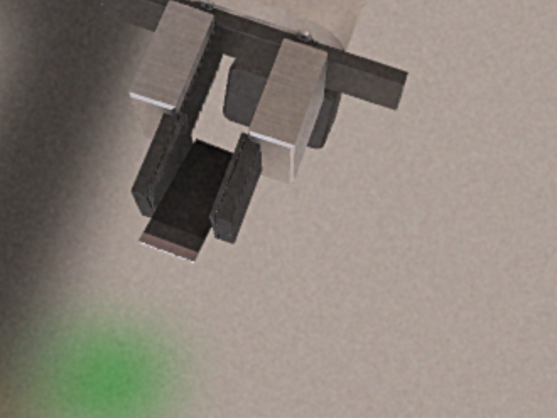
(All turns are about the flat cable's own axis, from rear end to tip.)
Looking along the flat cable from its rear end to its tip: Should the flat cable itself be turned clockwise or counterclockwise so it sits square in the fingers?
Clockwise
